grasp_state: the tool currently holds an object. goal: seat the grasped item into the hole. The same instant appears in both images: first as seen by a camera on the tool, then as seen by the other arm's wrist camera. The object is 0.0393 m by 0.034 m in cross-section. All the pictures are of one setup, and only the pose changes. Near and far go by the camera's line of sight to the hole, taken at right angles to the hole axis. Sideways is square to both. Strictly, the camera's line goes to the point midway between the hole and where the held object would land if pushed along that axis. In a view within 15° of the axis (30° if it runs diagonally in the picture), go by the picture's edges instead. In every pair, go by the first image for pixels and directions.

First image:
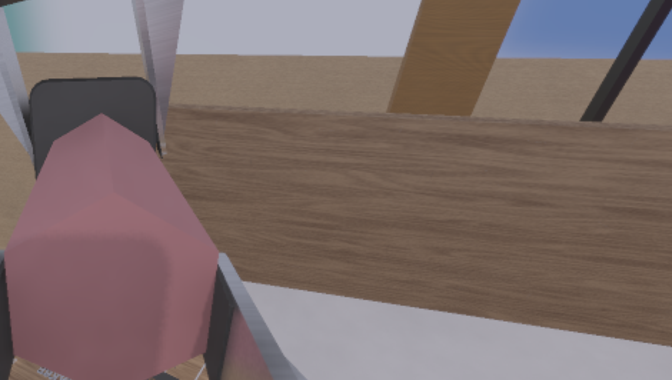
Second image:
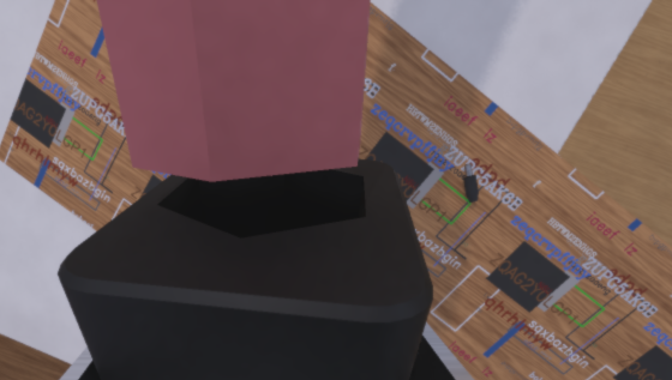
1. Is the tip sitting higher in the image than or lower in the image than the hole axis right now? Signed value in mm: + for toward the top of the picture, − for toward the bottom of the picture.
2
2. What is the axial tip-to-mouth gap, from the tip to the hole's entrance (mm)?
6

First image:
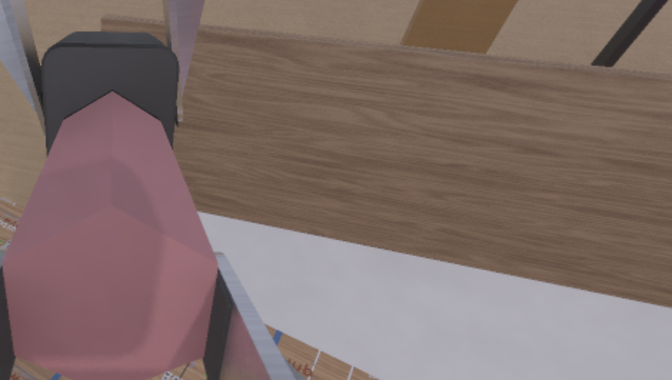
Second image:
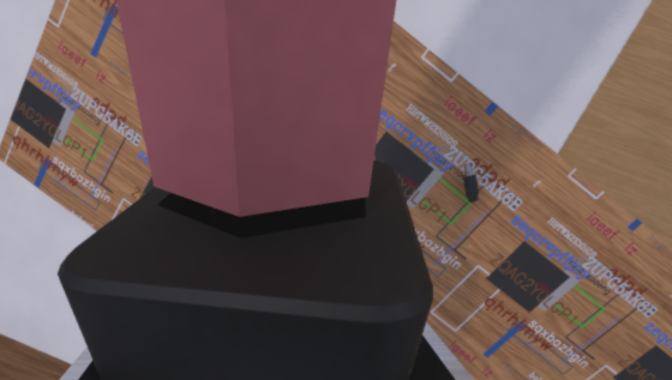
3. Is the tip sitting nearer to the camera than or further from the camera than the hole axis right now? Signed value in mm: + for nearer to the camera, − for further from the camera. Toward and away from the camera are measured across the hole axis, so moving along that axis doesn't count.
0
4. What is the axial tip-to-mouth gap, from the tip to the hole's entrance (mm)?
3

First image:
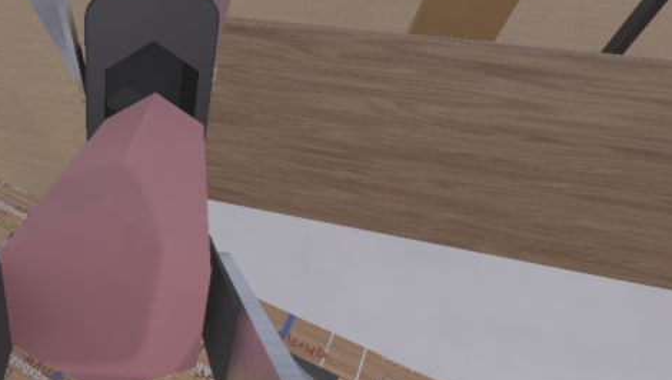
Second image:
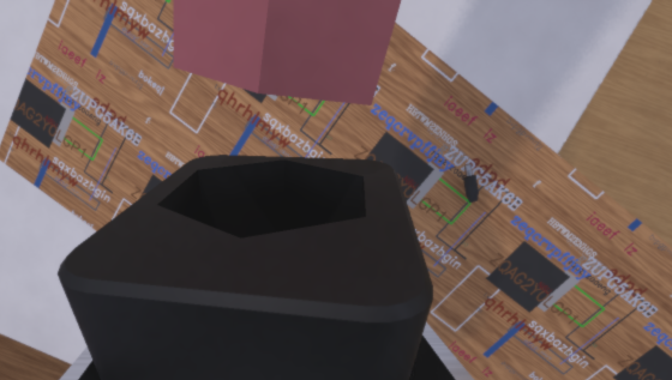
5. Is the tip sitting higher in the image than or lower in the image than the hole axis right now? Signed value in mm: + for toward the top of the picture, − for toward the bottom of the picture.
-15
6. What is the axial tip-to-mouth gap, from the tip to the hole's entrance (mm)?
16

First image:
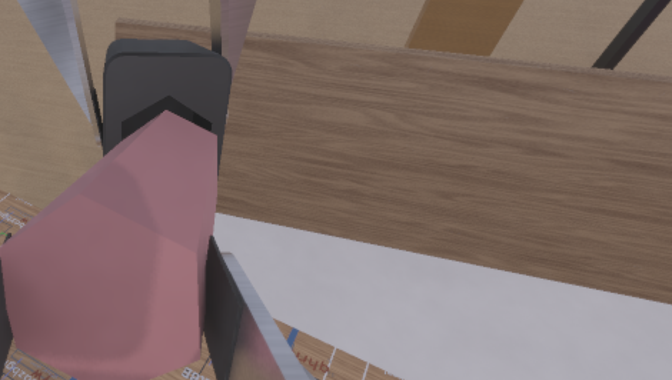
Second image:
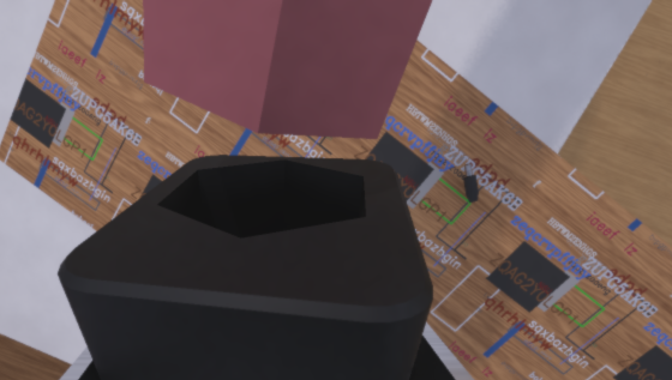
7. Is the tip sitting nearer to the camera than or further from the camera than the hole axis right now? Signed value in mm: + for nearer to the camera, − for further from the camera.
-2
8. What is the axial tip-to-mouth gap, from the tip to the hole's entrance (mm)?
15

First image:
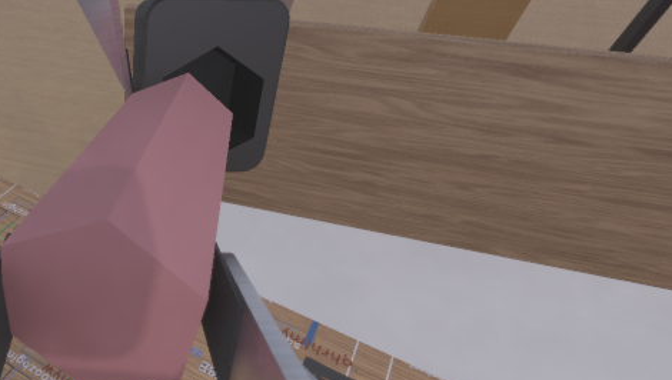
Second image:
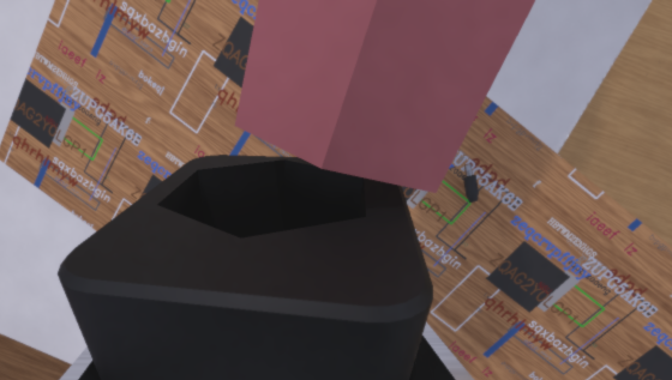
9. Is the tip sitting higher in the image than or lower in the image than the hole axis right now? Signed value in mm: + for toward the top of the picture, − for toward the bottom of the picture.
-7
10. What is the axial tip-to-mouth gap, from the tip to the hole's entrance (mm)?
5

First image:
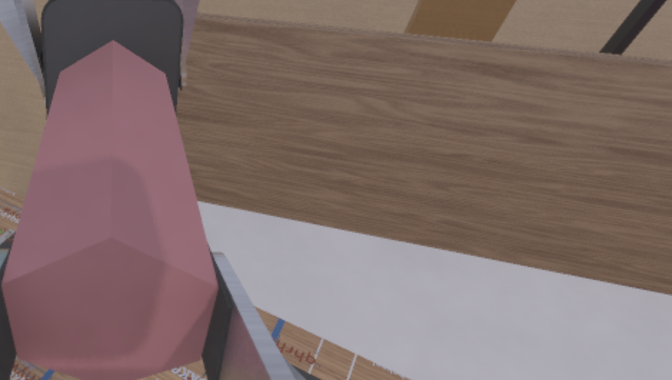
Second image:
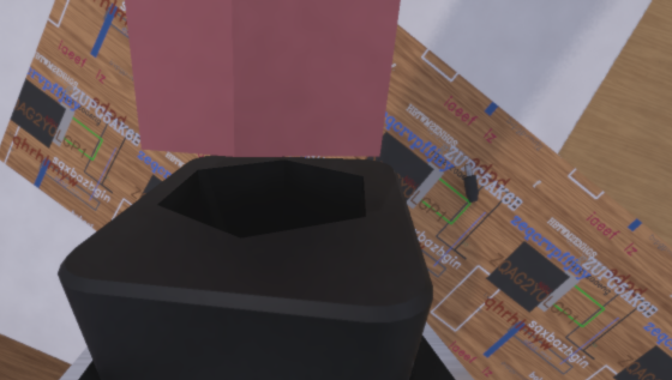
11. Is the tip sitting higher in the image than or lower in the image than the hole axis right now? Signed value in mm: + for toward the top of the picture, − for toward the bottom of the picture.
3
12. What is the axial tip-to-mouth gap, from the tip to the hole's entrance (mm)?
8
